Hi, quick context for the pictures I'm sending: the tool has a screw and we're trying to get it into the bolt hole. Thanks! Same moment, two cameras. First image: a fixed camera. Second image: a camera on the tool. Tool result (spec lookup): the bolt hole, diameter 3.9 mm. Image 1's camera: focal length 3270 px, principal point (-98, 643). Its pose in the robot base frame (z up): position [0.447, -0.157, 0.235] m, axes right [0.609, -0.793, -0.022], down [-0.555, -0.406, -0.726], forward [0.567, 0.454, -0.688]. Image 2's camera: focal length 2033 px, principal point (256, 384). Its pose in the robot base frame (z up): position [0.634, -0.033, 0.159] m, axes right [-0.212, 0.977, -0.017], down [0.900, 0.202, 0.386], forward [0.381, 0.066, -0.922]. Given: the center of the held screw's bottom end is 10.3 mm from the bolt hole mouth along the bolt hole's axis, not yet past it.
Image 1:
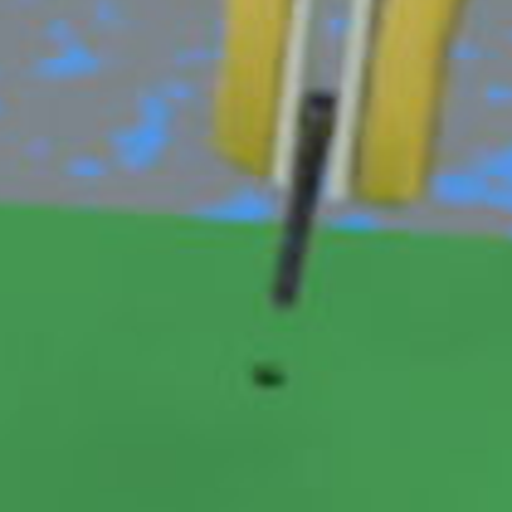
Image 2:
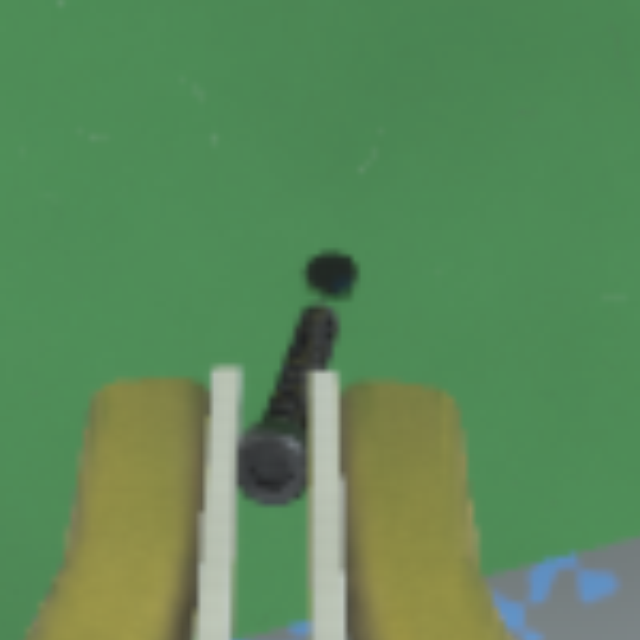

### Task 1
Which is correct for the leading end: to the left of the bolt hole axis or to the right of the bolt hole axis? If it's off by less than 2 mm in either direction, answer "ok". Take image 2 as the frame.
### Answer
ok
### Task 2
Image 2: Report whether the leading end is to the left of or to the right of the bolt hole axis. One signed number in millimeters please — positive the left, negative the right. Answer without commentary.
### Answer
+1.0
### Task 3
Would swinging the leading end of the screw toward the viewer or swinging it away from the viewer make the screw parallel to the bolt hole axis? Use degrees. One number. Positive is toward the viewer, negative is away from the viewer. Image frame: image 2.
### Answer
+2.1
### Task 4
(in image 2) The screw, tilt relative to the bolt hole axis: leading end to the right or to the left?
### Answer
Right
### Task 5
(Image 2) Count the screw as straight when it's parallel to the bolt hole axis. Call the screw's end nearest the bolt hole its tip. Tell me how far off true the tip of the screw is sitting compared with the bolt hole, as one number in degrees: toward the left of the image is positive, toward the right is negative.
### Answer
-6.7°
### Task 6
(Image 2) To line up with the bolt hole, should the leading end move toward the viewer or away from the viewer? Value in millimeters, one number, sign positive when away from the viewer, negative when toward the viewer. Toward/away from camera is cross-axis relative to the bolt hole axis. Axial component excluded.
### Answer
+0.4
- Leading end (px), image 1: (281, 301)
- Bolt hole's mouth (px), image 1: (268, 374)
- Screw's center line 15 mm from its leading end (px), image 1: (305, 189)
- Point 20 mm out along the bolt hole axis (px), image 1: (279, 220)
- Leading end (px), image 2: (319, 323)
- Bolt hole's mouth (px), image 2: (331, 277)
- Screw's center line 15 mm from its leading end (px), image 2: (293, 401)
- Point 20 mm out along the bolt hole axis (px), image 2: (336, 381)
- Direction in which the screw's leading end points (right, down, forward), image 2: [0.13, -0.35, 0.93]
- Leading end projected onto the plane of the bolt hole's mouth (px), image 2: (317, 273)
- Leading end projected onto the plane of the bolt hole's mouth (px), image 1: (276, 378)
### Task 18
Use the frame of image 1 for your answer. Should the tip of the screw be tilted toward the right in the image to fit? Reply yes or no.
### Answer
yes
